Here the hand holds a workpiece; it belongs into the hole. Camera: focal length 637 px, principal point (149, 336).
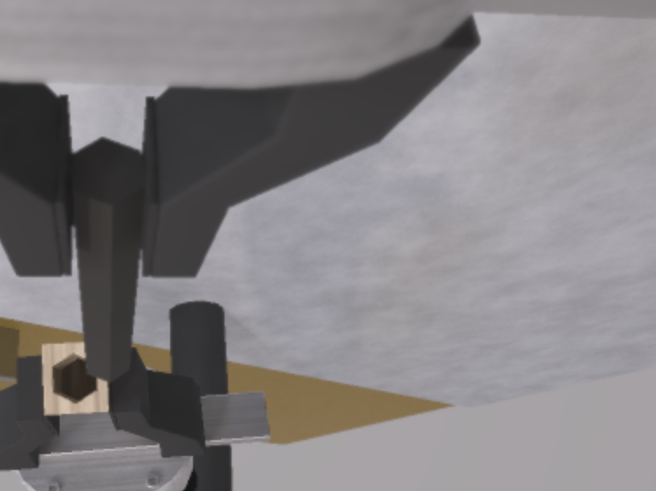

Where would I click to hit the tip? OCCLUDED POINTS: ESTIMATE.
(106, 360)

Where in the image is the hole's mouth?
(75, 377)

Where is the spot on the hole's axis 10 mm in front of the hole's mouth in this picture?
(72, 376)

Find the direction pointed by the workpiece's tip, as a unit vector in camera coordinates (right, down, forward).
[-0.06, 0.40, 0.91]

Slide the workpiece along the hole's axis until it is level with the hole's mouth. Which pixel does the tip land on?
(107, 360)

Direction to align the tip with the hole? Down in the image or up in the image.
Down

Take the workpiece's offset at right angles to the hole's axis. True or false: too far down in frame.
False

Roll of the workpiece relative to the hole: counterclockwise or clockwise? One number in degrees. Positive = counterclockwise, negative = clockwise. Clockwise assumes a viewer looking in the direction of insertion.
4.0

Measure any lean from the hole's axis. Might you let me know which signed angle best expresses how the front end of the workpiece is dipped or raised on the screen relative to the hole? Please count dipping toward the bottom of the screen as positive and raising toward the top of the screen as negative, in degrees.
+18.5°
